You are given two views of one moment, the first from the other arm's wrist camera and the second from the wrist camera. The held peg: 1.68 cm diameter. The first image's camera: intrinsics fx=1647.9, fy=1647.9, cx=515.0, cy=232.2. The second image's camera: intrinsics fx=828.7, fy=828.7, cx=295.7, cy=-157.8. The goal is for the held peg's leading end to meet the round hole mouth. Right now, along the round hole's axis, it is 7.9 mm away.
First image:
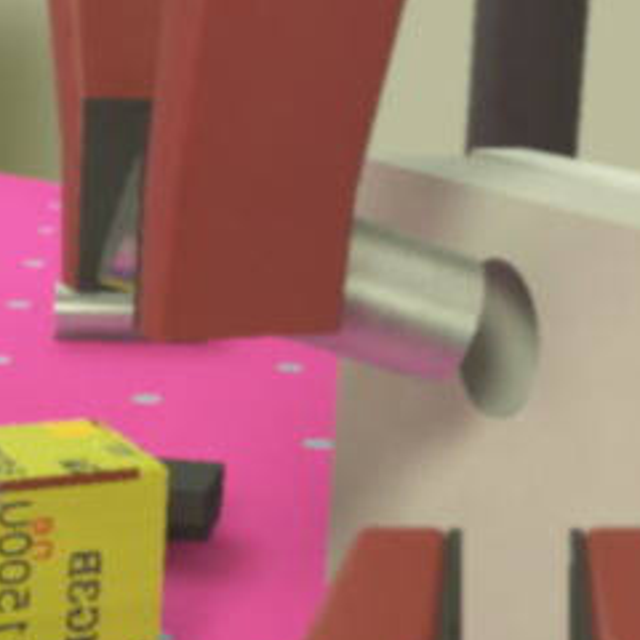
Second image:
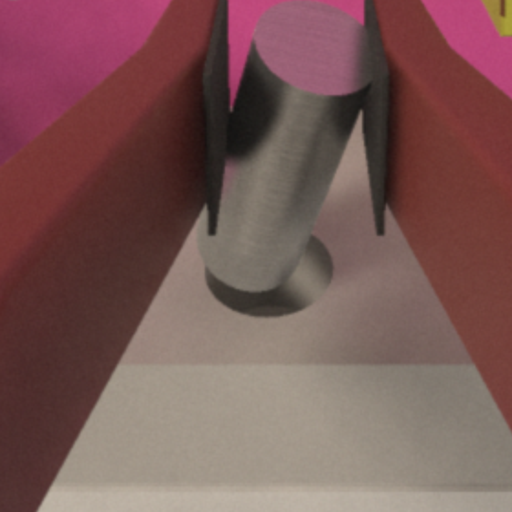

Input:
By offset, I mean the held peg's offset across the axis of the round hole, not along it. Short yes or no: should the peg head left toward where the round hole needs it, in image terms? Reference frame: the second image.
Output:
No
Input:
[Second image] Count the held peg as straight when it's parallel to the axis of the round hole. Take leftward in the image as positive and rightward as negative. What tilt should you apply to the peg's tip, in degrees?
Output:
-12.7°
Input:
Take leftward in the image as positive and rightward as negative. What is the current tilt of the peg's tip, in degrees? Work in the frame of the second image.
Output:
12.7°
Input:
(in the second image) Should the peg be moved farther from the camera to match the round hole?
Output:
Yes
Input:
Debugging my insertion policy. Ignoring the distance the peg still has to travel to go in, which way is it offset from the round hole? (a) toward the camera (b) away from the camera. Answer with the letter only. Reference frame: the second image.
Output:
a
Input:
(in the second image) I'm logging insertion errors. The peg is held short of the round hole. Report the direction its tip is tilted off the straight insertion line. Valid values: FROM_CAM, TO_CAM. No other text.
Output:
FROM_CAM
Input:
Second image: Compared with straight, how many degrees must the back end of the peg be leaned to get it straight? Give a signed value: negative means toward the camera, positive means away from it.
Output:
+17.7°
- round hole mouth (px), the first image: (495, 338)
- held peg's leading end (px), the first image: (454, 320)
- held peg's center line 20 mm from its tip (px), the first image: (303, 271)
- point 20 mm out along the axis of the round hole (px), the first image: (354, 345)
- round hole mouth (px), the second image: (269, 266)
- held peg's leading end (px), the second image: (249, 238)
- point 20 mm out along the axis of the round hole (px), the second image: (268, 157)
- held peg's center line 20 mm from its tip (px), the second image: (278, 155)
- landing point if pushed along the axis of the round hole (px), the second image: (250, 281)
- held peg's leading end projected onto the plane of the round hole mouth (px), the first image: (508, 318)
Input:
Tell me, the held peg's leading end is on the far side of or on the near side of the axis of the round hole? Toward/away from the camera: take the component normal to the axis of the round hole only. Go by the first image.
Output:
near side
